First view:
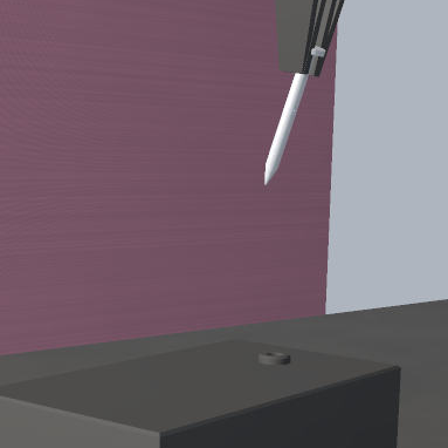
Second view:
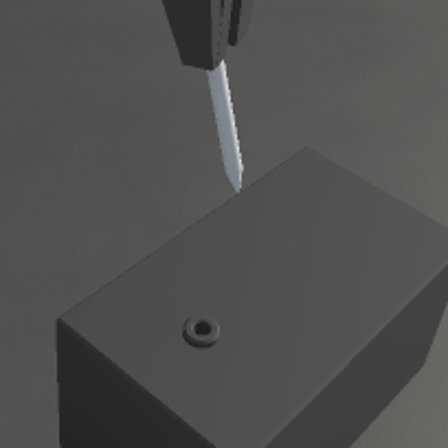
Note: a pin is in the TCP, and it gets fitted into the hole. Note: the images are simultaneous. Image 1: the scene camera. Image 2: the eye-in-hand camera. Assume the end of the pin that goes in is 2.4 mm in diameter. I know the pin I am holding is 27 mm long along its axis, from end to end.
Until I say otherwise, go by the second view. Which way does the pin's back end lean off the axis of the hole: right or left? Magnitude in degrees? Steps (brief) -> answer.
Bottom at x=238, y=192
10 mm back along its center line: x=226, y=127
If it were straight, that would be at x=246, y=136
The difference has a component of 20.4 px left
At about 7.41 px/mm, that's 20.4 / 7.41 = 2.8 mm
Its back end leans asin(2.8 / 10) = 16° that way, so its bottom points right
Answer: left, 16 degrees

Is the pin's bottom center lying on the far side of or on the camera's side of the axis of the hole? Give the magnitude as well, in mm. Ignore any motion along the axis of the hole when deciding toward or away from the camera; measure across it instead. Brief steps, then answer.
The second view: bottom at x=238, y=192, hole at x=201, y=328
The first view: bottom at x=265, y=184, hole at x=274, y=354
Let g be the gap along the axis, d the offset away from the second view's camera, and s the offset to the right in the second view
s ≈ 2.8 mm
In the second view it looks 19.3 mm out along the axis: 0.65 g + 0.76 d - 0.01 s = 19.3
In the first view it looks 31.7 mm out along the axis: 0.98 g - 0.19 d = 31.7
Solving: g = 32.0 mm, d = -1.9 mm
Answer: camera's side, 1.9 mm

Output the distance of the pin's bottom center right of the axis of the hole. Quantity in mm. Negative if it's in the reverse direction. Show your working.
Bottom at x=238, y=192, hole at x=201, y=328
Gap along the axis ≈ 31.9 mm
Pushed straight in, it lands at x=217, y=338
Its miss has a component of 17.0 px right
Scale that way ≈ 6.09 px/mm
Offset = 17.0 / 6.09 = 2.8 mm
Answer: 2.8

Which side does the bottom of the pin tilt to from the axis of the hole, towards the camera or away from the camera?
towards
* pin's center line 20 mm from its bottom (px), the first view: x=299, y=82
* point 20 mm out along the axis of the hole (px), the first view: x=278, y=249
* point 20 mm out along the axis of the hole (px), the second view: x=212, y=241
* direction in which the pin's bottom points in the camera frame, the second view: [0.16, 0.90, 0.41]
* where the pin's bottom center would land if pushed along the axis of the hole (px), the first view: x=260, y=351

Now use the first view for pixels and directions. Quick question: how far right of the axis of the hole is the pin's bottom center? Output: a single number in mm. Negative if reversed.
-2.8

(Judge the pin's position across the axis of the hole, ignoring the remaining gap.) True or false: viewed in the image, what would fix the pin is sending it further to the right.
True
